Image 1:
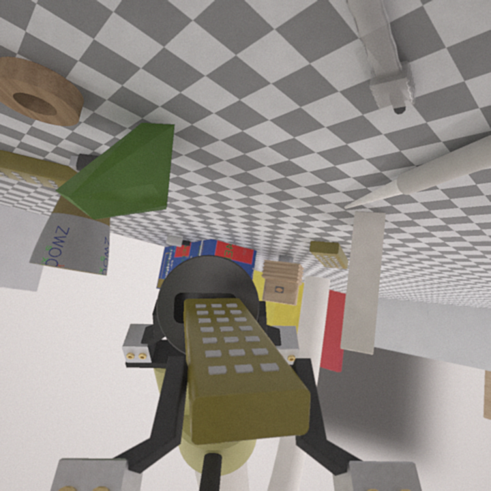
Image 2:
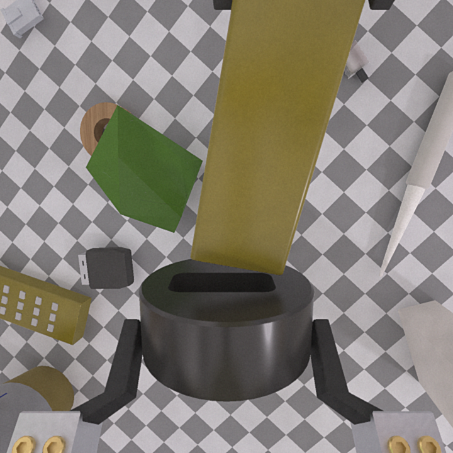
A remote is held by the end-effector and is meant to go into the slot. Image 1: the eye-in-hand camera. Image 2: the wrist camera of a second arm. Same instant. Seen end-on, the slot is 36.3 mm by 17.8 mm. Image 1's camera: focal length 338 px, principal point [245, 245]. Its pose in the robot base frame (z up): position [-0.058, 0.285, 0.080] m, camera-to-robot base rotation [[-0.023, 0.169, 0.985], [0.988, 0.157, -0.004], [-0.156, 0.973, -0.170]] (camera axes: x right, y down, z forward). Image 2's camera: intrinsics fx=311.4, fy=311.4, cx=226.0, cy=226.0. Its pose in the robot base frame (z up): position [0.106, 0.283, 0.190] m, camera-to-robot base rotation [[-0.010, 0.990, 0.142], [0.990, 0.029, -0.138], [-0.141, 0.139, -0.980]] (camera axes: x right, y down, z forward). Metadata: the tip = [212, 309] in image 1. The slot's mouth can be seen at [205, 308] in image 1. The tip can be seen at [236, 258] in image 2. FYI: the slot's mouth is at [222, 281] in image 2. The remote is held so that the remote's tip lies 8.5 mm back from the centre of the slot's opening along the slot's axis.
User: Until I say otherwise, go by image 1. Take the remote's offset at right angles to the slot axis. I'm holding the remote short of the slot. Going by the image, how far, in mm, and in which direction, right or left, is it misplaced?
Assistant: 5 mm, right
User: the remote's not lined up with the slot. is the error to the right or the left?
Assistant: to the right
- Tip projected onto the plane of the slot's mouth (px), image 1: [213, 308]
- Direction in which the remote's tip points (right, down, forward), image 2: [-0.19, 0.91, 0.38]
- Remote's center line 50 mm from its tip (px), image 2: [271, 106]
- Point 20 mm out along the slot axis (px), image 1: [201, 311]
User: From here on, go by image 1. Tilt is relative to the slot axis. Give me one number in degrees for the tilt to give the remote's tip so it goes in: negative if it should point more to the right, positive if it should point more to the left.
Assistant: -10.7°
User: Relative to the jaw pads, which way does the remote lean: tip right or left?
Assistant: Left
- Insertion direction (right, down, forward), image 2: [0.00, 0.98, 0.21]
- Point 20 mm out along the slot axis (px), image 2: [222, 225]
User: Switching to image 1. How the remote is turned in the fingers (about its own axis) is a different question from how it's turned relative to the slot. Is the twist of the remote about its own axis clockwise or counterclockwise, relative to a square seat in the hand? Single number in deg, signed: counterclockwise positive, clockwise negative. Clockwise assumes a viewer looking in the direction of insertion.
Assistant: -1.0
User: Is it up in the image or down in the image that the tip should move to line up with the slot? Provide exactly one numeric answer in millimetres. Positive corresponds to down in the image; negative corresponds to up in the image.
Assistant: 0
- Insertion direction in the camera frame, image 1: [-0.01, 0.10, 0.99]
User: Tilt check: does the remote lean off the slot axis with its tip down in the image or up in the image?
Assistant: Up
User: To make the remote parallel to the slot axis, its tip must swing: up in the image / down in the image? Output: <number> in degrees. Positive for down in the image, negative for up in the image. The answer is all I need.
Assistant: 10.6
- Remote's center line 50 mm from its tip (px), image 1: [225, 342]
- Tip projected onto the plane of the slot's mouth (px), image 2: [236, 281]
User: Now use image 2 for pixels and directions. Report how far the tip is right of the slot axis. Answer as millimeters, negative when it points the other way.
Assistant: 5
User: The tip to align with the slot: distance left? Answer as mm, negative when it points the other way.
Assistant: 5
